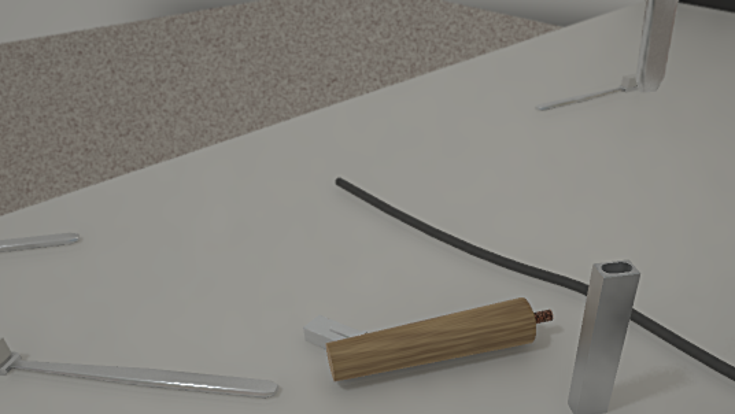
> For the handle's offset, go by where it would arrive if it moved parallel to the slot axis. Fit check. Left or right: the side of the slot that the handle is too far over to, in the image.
Left
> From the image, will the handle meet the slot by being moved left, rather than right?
No
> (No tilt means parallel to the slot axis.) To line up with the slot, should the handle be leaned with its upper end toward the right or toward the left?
Its upper end should be leaned toward the right.
